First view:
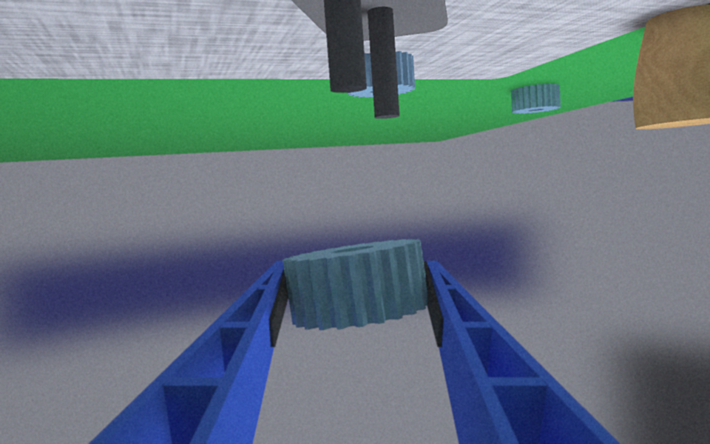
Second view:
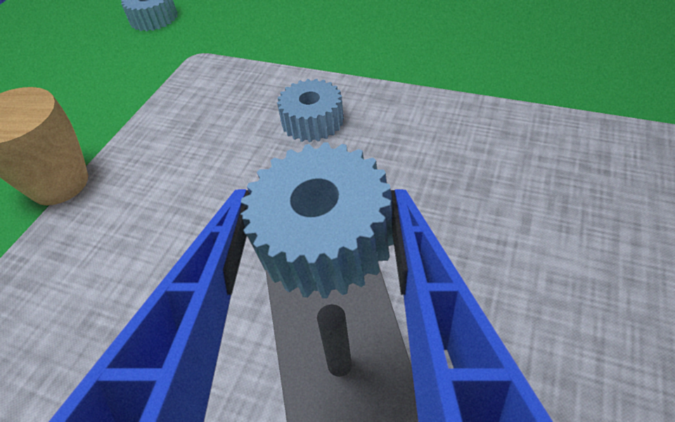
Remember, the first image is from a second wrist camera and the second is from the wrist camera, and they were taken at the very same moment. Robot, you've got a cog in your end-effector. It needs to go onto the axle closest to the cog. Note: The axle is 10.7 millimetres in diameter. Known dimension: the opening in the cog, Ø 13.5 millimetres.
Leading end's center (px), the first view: [351, 249]
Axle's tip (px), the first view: [348, 89]
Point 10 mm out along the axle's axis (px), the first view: [351, 124]
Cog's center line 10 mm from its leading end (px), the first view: [356, 282]
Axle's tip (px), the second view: [331, 317]
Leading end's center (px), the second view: [326, 236]
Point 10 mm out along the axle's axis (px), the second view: [328, 303]
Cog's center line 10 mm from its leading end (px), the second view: [320, 216]
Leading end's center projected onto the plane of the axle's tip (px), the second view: [337, 312]
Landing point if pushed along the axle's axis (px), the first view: [340, 91]
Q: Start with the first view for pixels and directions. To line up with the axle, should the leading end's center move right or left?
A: Right
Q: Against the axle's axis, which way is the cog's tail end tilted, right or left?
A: Right
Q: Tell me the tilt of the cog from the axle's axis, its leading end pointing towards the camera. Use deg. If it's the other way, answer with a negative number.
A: -3
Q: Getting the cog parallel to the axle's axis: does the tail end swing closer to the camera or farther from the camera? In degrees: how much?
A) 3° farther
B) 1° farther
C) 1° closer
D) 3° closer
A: A
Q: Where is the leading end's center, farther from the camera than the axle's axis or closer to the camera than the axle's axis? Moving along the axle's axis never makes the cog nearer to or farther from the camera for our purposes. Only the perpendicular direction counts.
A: Farther
